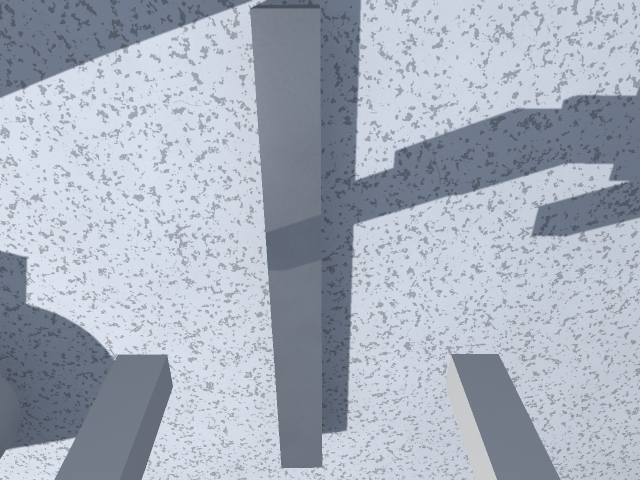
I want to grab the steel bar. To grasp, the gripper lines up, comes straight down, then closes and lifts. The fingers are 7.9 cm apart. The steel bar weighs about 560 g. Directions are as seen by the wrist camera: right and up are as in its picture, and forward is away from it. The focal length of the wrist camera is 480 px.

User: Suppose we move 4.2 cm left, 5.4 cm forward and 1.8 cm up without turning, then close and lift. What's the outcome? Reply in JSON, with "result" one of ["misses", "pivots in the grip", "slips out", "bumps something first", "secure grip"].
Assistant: {"result": "bumps something first"}
